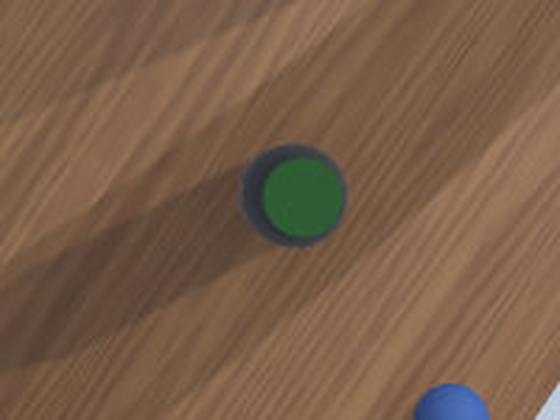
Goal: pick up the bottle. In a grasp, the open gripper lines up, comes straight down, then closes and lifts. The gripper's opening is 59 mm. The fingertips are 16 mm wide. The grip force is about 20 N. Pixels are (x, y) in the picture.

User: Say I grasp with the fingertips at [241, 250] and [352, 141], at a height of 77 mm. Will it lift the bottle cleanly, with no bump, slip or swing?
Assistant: Yes.
